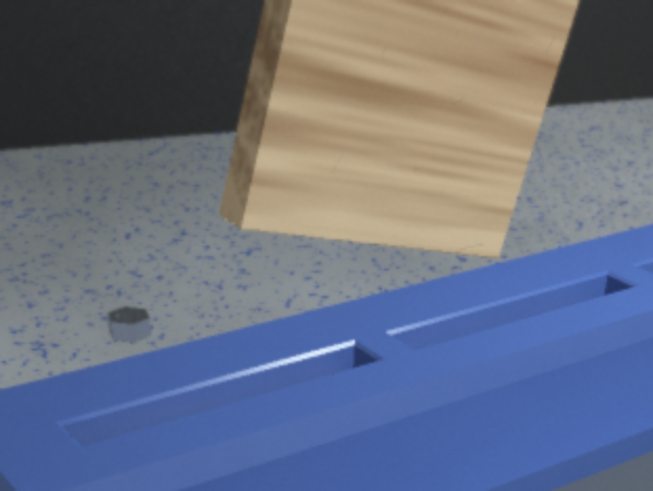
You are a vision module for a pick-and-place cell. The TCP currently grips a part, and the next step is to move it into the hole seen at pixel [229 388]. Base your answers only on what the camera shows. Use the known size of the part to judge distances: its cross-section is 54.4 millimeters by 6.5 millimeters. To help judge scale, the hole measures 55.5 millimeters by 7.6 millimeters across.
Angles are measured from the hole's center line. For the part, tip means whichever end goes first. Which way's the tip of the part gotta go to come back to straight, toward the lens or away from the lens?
Away

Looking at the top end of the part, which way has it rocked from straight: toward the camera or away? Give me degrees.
Away from the camera, 10°

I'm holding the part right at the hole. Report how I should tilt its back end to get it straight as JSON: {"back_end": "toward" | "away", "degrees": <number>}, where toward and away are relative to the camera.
{"back_end": "toward", "degrees": 10}

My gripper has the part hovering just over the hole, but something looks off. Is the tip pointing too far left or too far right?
Too far left.

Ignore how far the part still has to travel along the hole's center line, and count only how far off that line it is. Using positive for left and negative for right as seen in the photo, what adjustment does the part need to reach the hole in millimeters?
+22.3 mm

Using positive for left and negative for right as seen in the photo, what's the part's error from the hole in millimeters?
-22.3 mm

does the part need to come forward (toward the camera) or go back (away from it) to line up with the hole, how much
forward, 12.9 mm
